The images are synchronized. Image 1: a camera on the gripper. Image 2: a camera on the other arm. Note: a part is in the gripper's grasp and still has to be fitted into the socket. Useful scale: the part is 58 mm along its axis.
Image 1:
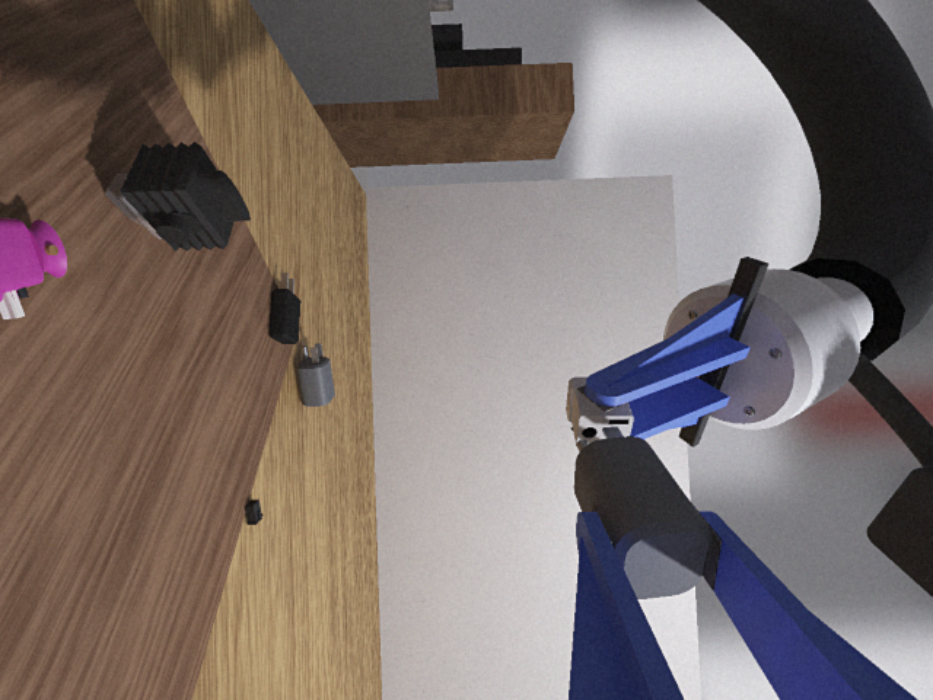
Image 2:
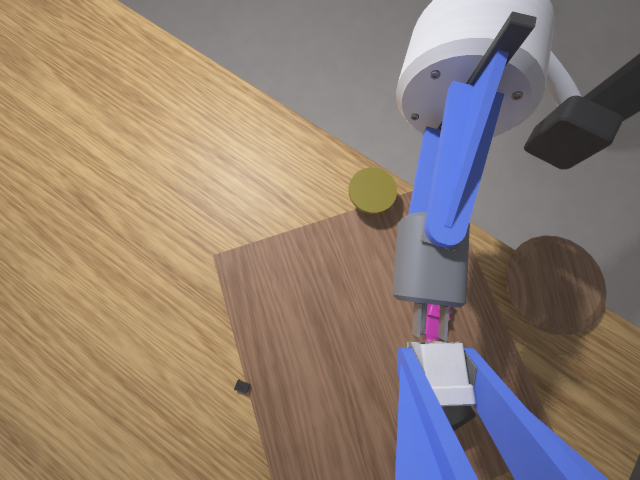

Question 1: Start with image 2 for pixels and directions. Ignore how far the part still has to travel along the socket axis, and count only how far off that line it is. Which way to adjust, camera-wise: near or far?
Near.
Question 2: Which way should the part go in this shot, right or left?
It should go right.
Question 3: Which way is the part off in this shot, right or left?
It's off to the left.
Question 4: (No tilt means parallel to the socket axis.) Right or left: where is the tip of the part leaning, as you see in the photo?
left
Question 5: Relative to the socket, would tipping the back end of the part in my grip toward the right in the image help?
No
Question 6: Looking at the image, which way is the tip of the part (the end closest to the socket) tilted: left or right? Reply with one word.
left
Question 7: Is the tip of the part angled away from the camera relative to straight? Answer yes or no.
yes
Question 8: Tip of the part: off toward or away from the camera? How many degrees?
Away, 5°
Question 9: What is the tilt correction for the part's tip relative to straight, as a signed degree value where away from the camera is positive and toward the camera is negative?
-5°
